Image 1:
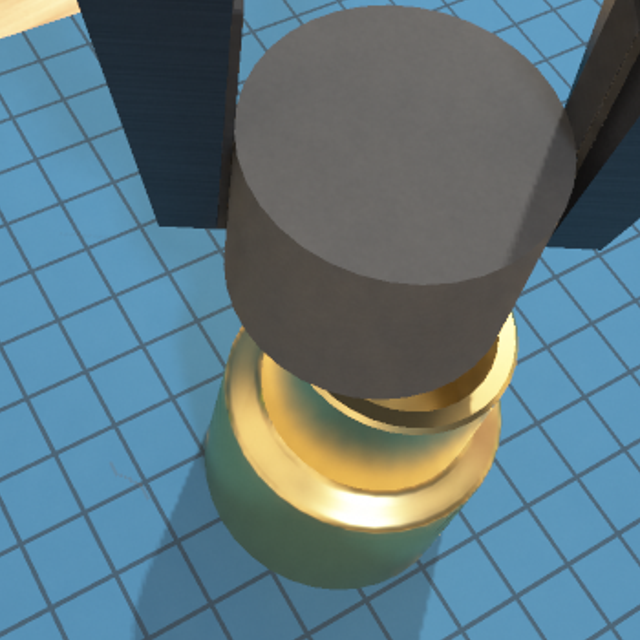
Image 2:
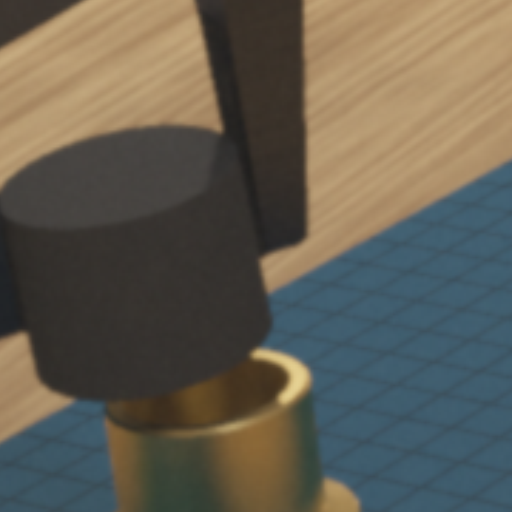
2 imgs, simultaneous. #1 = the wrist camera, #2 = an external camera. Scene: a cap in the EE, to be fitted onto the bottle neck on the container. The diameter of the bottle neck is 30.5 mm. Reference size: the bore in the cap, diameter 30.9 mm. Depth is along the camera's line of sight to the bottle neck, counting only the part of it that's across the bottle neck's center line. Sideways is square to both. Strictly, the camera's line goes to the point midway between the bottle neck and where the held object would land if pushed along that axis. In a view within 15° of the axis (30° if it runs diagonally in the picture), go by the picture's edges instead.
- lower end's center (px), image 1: (367, 266)
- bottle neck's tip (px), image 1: (402, 319)
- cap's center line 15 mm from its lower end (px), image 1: (385, 200)
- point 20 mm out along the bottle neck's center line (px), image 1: (444, 236)
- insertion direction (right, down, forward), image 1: [-0.11, 0.56, 0.82]
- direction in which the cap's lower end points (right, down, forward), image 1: [-0.04, 0.55, 0.84]
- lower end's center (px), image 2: (155, 346)
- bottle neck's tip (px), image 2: (206, 389)
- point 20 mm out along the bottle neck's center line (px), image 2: (189, 264)
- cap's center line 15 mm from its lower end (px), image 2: (134, 254)
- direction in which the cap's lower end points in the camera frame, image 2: [0.14, 0.94, 0.32]
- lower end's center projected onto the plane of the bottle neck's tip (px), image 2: (161, 393)
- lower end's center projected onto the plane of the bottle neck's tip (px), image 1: (354, 295)
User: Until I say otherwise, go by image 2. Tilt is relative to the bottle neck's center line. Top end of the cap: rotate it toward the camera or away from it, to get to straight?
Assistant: Away
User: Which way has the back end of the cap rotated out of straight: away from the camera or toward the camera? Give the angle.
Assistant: Toward the camera, 2°
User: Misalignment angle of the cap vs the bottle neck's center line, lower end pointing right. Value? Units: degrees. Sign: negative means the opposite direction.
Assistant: 4
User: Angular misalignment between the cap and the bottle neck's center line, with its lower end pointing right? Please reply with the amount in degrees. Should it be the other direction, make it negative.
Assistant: 4
